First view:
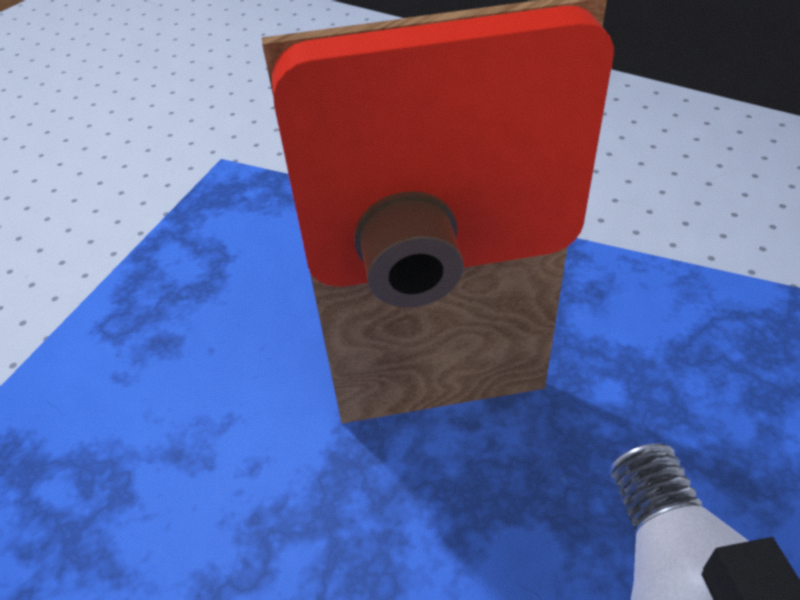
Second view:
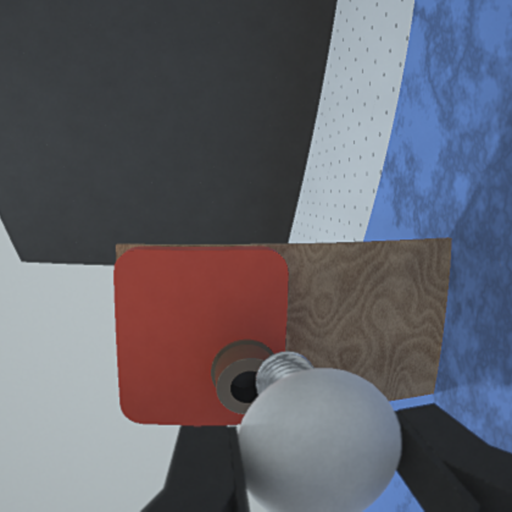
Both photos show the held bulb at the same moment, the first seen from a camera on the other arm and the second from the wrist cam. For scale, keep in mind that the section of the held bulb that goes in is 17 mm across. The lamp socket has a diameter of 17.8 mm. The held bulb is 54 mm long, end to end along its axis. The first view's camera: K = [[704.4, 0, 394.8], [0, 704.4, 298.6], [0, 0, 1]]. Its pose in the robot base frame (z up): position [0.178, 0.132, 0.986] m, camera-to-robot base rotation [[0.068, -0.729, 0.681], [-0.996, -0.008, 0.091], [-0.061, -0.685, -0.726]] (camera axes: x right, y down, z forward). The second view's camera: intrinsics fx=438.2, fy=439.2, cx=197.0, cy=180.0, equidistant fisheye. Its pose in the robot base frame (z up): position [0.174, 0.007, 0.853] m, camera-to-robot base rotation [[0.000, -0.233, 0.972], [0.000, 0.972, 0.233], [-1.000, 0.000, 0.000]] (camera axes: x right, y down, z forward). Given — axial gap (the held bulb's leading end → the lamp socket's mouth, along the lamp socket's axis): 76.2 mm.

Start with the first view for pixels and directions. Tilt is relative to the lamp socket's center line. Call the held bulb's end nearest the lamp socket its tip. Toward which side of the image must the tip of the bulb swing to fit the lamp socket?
Right
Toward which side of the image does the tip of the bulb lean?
Left
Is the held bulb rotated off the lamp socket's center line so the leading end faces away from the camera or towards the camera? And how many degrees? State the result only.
Towards, 1°
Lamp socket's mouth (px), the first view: [416, 274]
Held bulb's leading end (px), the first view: [640, 461]
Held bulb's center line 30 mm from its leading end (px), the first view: [699, 580]
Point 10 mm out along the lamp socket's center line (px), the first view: [421, 296]
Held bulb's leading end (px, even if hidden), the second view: [284, 377]
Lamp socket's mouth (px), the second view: [249, 387]
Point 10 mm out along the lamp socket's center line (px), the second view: [251, 397]
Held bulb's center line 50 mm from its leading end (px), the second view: [335, 481]
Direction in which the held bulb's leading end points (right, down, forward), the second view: [-0.01, 0.02, 1.00]
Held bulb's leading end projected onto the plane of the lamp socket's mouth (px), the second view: [252, 303]
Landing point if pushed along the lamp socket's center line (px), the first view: [545, 254]
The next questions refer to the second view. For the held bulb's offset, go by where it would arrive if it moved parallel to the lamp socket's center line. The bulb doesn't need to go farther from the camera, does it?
Yes, it does.
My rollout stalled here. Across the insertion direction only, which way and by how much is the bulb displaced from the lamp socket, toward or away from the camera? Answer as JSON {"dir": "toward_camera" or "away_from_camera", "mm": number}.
{"dir": "toward_camera", "mm": 40.3}
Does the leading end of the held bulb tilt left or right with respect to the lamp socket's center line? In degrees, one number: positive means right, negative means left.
-1
